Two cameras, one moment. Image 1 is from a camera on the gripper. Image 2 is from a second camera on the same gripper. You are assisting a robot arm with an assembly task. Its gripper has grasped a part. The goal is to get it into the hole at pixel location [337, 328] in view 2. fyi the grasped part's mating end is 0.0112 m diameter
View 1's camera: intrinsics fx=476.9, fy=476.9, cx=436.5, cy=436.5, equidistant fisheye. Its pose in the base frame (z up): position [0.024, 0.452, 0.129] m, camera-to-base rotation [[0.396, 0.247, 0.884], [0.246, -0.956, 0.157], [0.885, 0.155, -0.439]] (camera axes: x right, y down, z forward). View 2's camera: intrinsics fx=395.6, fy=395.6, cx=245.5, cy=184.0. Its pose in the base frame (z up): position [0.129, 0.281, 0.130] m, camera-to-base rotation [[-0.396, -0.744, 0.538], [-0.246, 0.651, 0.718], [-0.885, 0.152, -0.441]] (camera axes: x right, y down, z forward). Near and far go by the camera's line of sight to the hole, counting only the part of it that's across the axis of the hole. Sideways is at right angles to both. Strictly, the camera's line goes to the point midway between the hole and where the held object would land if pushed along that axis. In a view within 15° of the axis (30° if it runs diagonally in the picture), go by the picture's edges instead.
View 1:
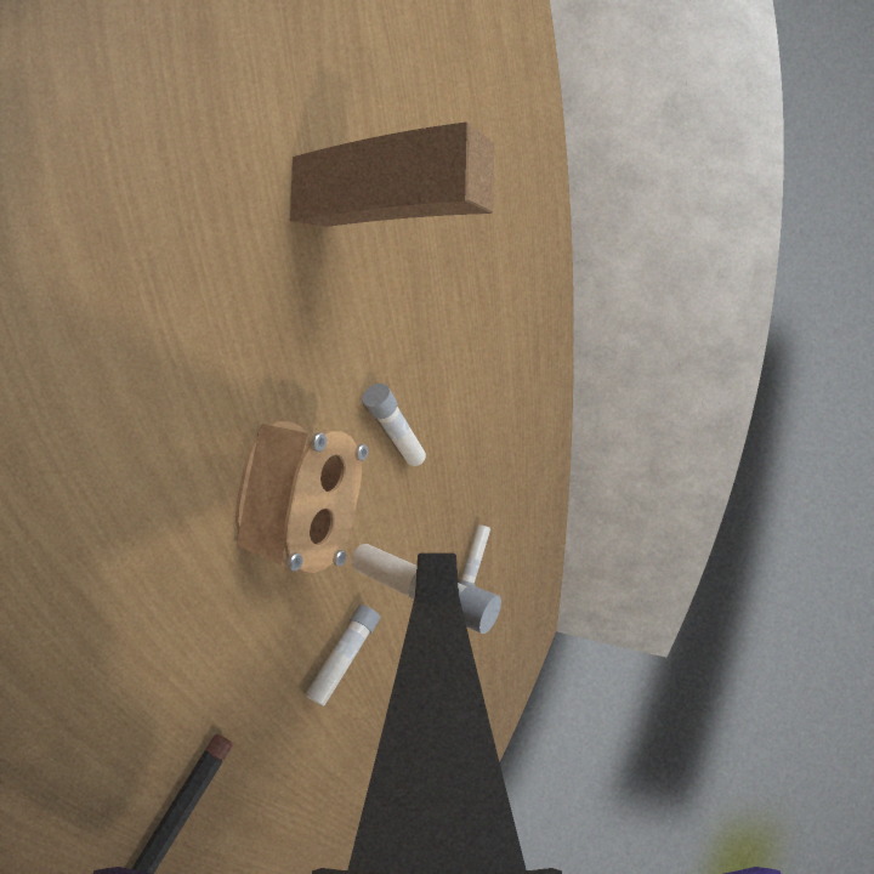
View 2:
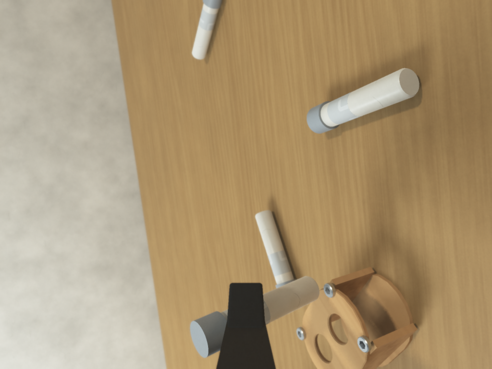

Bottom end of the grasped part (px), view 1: (360, 556)
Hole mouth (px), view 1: (322, 527)
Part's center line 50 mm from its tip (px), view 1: (473, 607)
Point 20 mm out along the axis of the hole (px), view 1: (368, 542)
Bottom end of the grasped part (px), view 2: (311, 287)
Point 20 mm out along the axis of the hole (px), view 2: (300, 343)
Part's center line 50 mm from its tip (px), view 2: (214, 332)
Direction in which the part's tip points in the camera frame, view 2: [0.81, -0.19, 0.55]
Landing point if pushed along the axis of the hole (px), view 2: (323, 283)
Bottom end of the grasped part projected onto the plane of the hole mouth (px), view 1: (346, 551)
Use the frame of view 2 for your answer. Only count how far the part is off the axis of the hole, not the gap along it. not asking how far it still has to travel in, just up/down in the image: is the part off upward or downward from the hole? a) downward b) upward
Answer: b
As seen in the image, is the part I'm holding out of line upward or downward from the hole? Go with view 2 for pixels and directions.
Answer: upward
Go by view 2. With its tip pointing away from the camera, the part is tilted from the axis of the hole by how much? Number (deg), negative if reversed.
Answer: 6.0
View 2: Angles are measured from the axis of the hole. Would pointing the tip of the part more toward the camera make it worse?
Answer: No
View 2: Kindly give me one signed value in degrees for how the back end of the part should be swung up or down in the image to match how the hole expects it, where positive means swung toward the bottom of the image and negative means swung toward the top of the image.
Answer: -5.3°
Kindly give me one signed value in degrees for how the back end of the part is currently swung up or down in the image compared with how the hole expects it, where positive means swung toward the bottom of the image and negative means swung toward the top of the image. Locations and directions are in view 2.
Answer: +5.3°
